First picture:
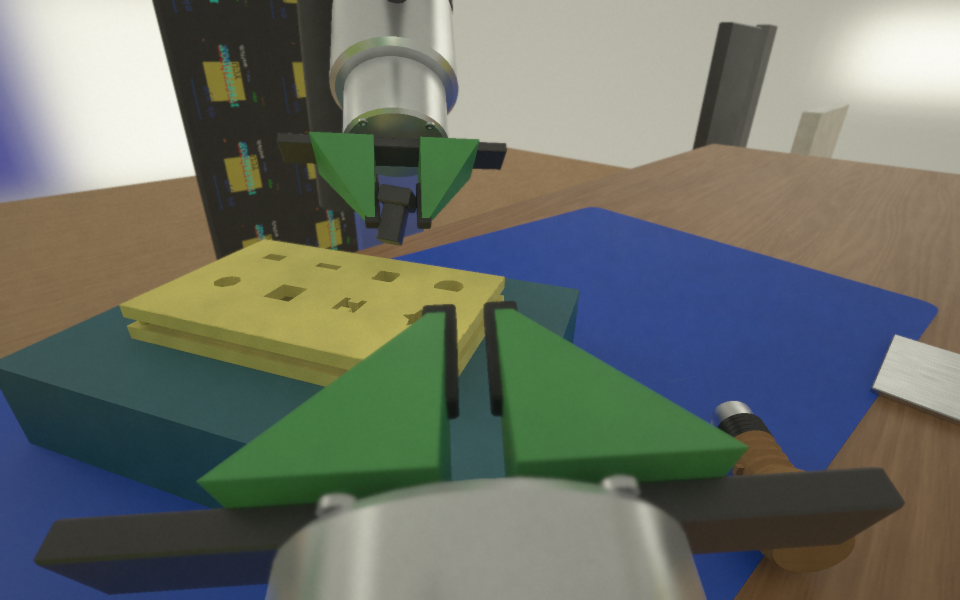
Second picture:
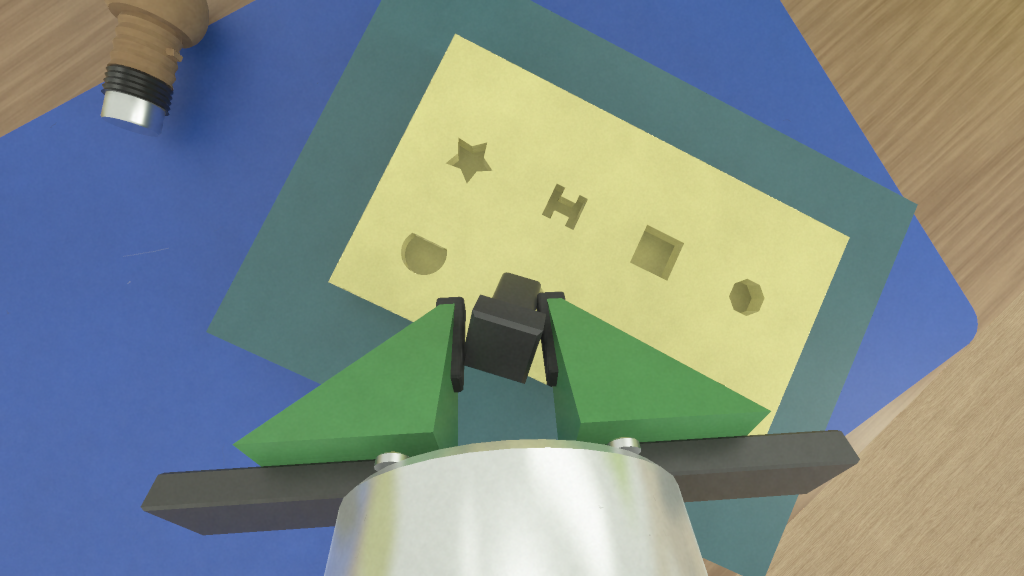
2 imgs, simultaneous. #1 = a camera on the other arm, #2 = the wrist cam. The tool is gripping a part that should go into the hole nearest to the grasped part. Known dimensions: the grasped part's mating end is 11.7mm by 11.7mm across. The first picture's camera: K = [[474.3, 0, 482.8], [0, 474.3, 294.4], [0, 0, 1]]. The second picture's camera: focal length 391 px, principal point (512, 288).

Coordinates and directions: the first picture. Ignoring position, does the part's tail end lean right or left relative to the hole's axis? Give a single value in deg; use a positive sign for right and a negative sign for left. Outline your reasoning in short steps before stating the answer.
Tip at (389, 242)
20 mm back along its center line: (396, 205)
If it were straight, that would be at (386, 204)
The difference has a component of 10.9 px right
At about 1.99 px/mm, that's 10.9 / 1.99 = 5.5 mm
Its tail end leans asin(5.5 / 20) = 16° that way, so its tip points left
Answer: 16
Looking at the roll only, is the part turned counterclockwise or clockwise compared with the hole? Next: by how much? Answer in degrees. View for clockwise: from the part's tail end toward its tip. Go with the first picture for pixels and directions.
11 degrees counterclockwise
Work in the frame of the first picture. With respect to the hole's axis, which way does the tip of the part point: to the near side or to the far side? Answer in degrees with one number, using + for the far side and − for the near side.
-29
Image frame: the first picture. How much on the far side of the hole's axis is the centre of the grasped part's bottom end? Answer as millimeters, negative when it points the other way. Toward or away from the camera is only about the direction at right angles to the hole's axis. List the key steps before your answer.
Tip at (389, 242), hole at (386, 275)
Gap along the axis ≈ 19.9 mm
Pushed straight in, it lands at (391, 277)
Its miss has a component of 1.4 px to the near side
Scale that way ≈ 0.76 px/mm
Offset = 1.4 / 0.76 = 1.8 mm
Answer: -1.8
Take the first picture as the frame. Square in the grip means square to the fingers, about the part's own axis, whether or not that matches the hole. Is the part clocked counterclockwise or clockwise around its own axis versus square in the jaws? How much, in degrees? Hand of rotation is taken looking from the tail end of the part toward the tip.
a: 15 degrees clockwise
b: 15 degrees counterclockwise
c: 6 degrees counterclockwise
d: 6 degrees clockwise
a
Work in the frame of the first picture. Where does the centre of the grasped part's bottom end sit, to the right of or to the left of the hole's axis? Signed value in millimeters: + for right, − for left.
2.7
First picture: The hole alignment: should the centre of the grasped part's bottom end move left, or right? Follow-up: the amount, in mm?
2.7 mm left
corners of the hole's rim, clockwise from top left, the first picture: (370, 278), (381, 270), (401, 273), (390, 282)
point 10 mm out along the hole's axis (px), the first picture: (384, 258)
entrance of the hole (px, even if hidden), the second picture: (521, 299)
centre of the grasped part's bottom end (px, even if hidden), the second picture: (518, 293)
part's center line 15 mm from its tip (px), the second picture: (508, 320)
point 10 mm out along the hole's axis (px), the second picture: (524, 298)
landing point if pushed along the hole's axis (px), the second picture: (512, 294)
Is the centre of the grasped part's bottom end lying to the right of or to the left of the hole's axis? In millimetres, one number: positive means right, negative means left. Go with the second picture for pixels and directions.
-2.9
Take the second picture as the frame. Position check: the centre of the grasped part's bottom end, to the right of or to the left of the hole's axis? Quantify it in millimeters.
2.9 mm left
